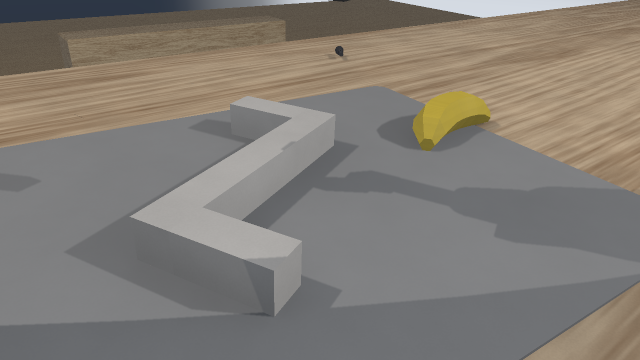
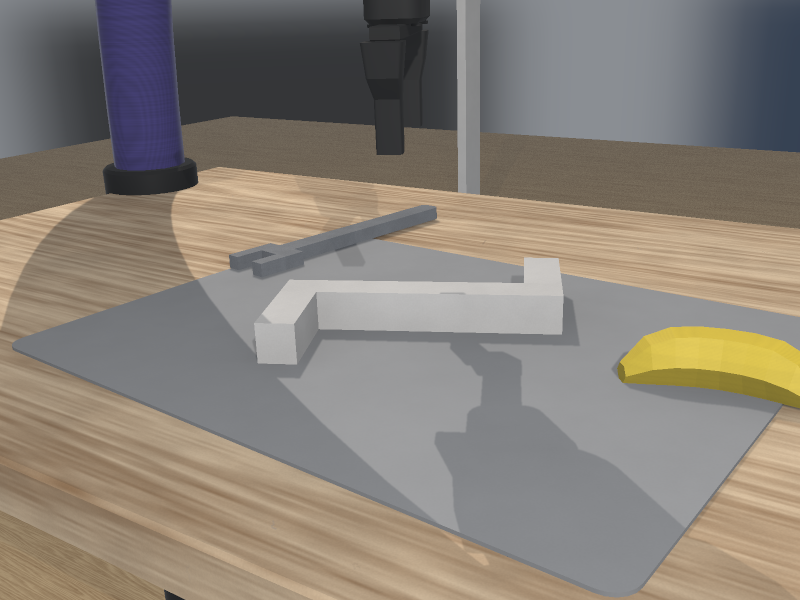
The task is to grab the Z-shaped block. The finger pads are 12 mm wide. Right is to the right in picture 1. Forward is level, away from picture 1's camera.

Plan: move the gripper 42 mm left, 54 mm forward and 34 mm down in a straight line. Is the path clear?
Yes
